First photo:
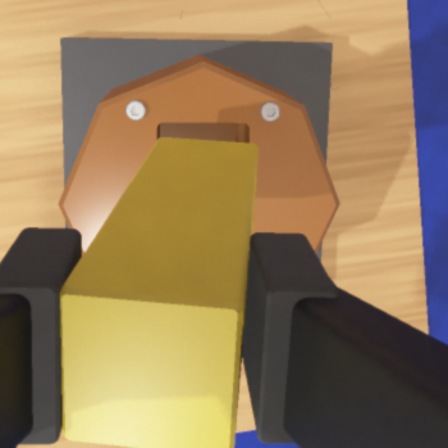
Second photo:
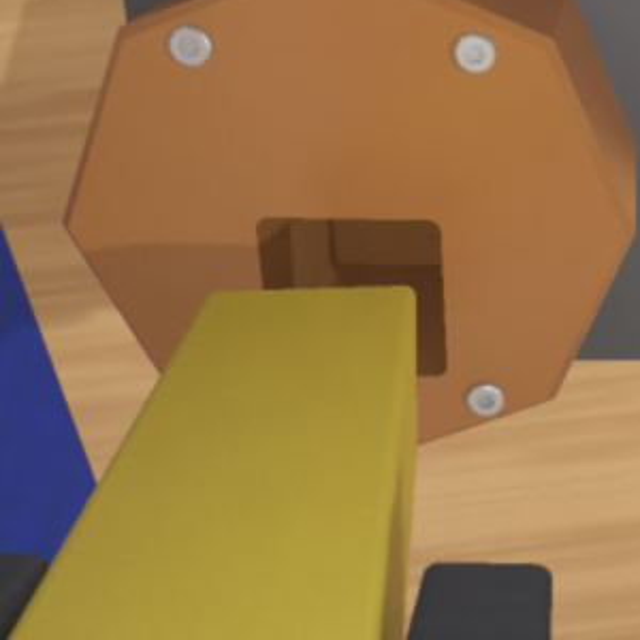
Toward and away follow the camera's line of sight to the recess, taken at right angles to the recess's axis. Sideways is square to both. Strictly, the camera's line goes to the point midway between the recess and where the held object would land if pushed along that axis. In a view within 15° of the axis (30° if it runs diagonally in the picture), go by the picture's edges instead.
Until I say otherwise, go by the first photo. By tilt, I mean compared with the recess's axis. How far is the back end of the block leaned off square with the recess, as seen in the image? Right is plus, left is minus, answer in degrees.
-9°
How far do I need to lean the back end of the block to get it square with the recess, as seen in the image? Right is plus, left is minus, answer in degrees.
9°
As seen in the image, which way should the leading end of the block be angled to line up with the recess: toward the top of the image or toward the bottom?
bottom
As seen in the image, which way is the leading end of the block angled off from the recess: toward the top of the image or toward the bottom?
top
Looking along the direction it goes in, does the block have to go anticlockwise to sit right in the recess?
Yes
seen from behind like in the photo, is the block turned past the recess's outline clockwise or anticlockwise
clockwise
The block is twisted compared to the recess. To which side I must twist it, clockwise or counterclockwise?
Counterclockwise
